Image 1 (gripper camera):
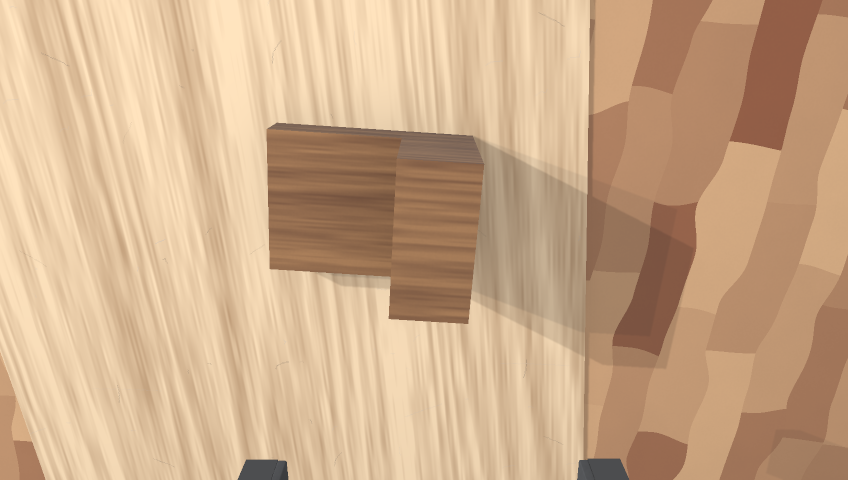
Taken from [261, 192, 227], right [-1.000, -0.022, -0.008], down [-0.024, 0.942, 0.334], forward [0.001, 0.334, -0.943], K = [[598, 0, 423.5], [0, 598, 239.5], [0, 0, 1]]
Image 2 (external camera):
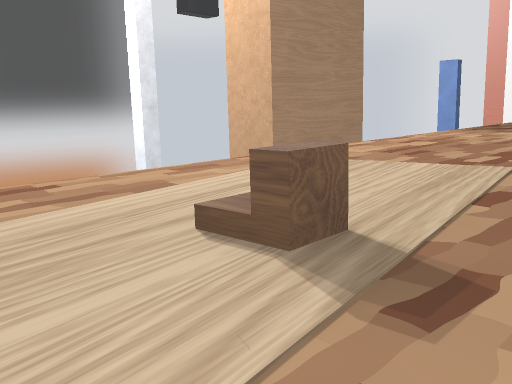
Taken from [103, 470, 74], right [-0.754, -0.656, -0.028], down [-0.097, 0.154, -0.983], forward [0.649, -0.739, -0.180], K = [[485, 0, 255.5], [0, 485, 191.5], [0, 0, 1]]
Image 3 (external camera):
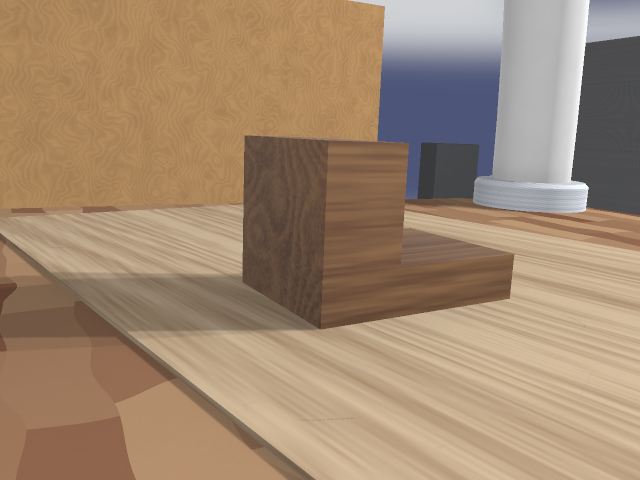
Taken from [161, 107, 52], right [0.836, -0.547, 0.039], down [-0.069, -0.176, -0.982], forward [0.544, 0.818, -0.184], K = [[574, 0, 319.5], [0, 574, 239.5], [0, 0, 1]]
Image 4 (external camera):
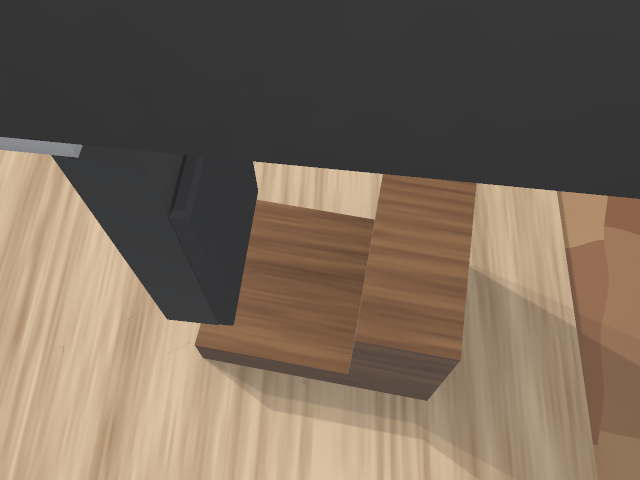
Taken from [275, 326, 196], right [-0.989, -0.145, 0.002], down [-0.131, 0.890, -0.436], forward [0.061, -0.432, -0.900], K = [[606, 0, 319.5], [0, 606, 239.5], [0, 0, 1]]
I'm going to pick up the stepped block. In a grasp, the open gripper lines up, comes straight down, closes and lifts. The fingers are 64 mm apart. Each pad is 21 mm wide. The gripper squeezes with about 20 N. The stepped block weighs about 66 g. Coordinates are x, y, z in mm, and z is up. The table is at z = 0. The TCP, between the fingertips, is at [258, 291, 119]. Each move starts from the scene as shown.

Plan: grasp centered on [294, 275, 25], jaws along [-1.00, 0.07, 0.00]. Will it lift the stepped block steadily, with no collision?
No.

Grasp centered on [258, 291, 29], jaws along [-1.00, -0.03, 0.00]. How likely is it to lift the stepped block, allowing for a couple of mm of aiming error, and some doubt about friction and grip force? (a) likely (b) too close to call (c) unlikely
b

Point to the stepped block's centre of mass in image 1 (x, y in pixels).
[397, 213]

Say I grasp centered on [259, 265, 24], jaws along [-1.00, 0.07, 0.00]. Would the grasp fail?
No

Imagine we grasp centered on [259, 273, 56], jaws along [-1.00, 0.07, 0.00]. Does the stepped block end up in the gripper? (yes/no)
no

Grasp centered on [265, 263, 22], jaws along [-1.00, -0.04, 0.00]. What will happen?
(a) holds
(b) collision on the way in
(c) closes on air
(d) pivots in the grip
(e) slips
a

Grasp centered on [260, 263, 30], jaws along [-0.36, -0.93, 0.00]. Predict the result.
A finger hits the stepped block on the way in.
